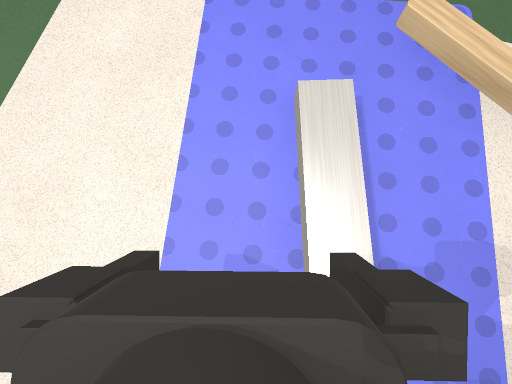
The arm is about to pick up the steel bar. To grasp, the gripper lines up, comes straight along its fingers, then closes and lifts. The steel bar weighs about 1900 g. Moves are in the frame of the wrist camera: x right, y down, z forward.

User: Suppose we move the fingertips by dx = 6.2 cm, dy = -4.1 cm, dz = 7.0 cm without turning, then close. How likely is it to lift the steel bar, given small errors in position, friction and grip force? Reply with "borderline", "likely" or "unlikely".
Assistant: borderline

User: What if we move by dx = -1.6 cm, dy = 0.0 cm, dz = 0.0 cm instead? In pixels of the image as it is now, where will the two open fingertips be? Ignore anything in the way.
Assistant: (131, 269) and (300, 270)
